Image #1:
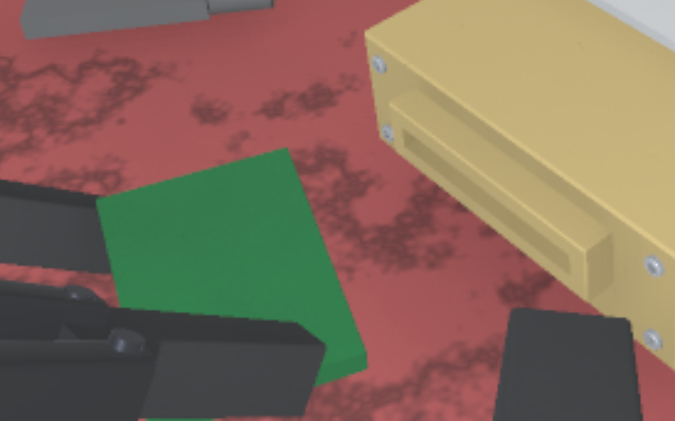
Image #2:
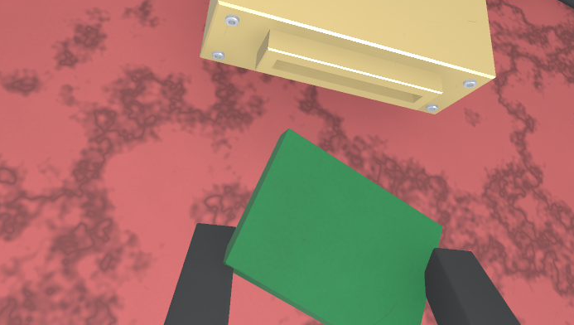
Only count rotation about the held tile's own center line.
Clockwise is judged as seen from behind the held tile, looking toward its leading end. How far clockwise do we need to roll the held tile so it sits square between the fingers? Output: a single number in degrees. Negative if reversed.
-19
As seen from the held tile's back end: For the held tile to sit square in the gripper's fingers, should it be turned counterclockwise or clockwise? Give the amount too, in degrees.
Counterclockwise, 19 degrees
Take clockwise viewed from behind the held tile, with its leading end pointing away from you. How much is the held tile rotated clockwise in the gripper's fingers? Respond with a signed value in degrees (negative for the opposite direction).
19
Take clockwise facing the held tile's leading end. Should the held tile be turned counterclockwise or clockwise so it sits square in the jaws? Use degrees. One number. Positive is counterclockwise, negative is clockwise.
-19
